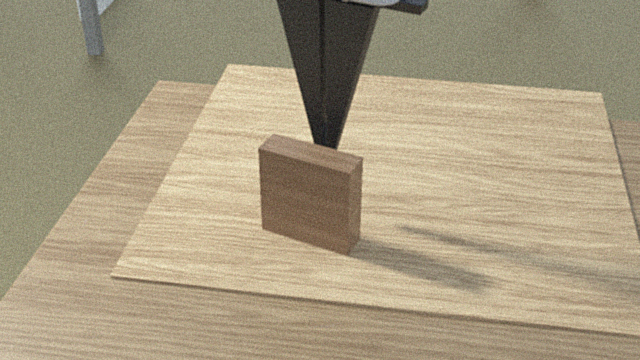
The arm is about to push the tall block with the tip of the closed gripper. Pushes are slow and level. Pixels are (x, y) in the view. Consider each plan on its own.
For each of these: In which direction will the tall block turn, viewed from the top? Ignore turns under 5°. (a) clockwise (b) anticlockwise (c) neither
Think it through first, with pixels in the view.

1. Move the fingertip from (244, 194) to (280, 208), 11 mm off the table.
Center of mass: (310, 194)
The line of the push goes through the center of mass.
That leaves almost no lever to turn it.
Answer: c

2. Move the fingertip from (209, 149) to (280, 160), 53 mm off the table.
Center of mass: (310, 194)
The line of the push goes through the center of mass.
That leaves almost no lever to turn it.
Answer: c

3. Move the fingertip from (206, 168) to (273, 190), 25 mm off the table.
Center of mass: (310, 194)
The line of the push goes through the center of mass.
That leaves almost no lever to turn it.
Answer: c

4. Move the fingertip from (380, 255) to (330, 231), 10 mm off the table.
Center of mass: (310, 194)
The line of the push goes through the center of mass.
That leaves almost no lever to turn it.
Answer: c

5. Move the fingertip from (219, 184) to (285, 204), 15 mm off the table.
Center of mass: (310, 194)
Looking along the push, its line passes 3 mm left of the center of mass.
That leaves almost no lever to turn it.
Answer: c
